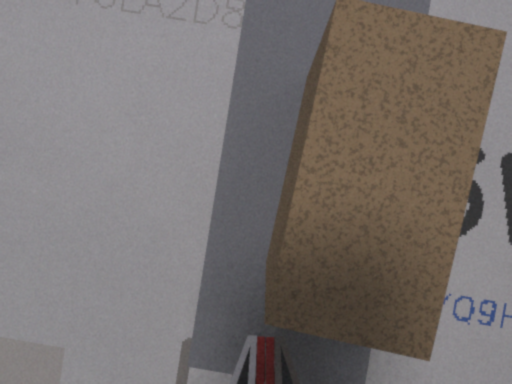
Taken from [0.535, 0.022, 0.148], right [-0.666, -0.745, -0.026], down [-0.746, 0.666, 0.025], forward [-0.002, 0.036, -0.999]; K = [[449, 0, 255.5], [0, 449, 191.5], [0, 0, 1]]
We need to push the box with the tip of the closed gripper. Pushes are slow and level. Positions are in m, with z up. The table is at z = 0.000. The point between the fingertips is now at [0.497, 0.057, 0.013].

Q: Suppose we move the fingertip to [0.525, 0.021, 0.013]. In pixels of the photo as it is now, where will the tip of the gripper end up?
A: [293, 203]

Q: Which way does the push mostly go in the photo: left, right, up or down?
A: up

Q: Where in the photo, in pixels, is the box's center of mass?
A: [351, 180]

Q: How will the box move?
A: It slides, and turns clockwise by about 15° (seen from above).

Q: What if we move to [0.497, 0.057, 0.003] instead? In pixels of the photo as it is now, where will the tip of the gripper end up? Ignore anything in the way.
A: [265, 340]

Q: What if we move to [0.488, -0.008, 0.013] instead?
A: [447, 234]
